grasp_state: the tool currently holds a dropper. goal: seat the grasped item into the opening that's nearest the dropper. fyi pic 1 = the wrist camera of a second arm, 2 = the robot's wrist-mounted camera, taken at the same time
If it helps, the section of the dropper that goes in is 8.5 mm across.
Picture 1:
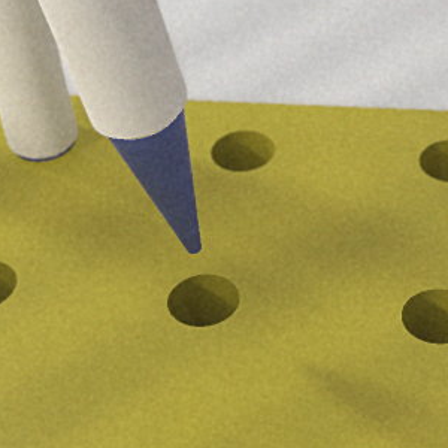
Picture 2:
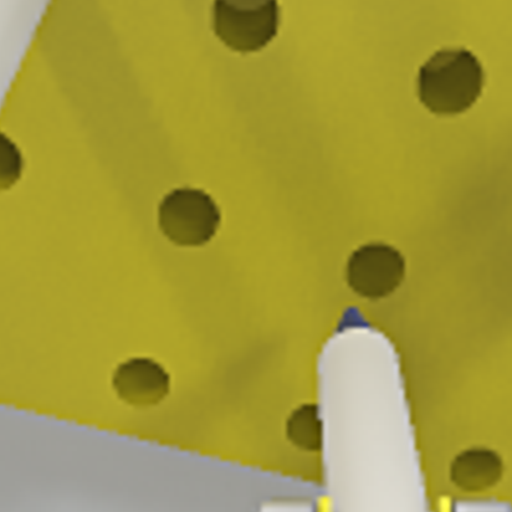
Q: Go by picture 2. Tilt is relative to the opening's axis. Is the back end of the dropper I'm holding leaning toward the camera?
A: Yes.
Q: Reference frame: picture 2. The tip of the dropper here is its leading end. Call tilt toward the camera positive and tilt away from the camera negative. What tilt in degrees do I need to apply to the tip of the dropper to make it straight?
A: +9°
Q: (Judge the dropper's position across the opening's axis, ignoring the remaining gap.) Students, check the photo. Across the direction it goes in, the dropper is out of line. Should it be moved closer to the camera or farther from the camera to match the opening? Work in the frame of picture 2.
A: Farther
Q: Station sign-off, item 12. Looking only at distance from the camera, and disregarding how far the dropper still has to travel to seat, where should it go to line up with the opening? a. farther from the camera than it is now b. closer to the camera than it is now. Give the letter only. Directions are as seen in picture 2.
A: a
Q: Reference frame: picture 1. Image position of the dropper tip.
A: [194, 248]
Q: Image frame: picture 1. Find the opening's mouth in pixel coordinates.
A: [203, 300]
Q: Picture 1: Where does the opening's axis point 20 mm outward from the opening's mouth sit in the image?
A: [183, 173]
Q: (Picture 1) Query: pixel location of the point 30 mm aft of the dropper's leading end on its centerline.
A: [108, 24]
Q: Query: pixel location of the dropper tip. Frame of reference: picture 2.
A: [350, 311]
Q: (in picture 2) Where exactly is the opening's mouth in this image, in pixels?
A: [375, 271]
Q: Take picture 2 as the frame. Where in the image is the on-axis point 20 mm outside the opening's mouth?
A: [385, 336]
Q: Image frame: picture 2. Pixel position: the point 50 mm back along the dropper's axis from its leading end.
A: [371, 466]
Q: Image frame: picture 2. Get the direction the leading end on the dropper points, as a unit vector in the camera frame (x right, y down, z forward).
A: [0.03, -0.51, 0.86]
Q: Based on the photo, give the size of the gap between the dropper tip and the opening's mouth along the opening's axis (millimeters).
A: 12.8 mm
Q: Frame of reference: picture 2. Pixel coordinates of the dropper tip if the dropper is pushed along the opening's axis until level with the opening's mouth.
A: [345, 270]
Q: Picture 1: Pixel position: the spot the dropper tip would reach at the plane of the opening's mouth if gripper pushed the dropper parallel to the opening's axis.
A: [206, 325]
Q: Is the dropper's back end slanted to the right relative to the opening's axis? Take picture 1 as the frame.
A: No
